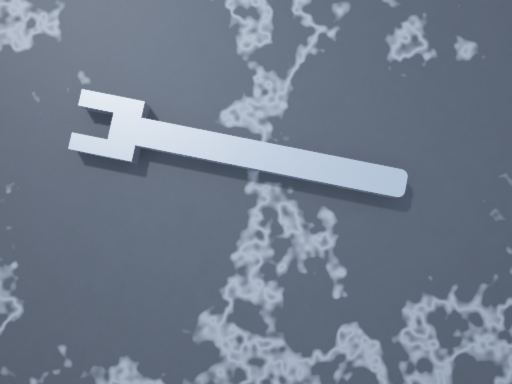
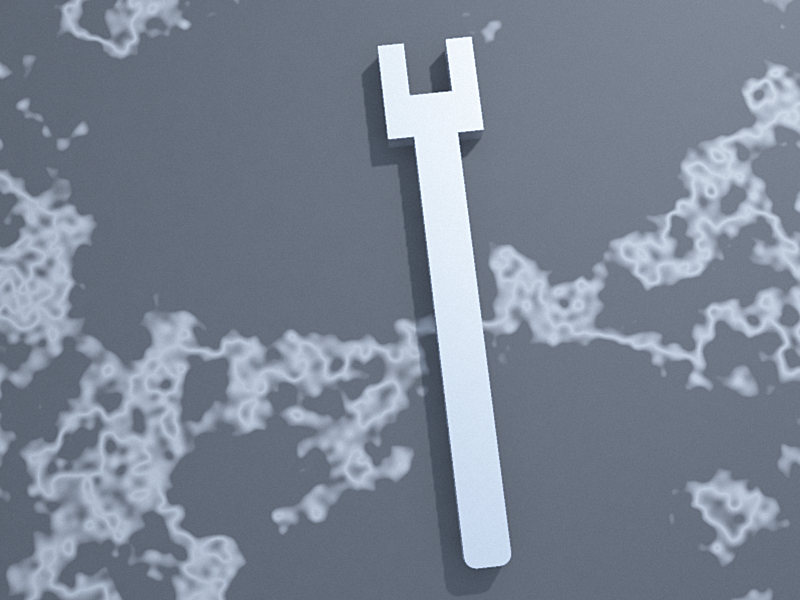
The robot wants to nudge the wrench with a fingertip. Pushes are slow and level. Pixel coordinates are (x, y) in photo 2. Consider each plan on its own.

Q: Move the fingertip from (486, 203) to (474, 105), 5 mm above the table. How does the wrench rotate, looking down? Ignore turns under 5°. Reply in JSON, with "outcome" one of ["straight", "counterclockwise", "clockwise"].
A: {"outcome": "straight"}

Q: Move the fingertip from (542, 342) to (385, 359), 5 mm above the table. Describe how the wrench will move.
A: It slides, and turns clockwise by about 25° (seen from above).

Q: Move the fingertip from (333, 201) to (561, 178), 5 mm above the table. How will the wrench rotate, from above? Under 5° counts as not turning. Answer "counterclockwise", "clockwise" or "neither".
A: clockwise
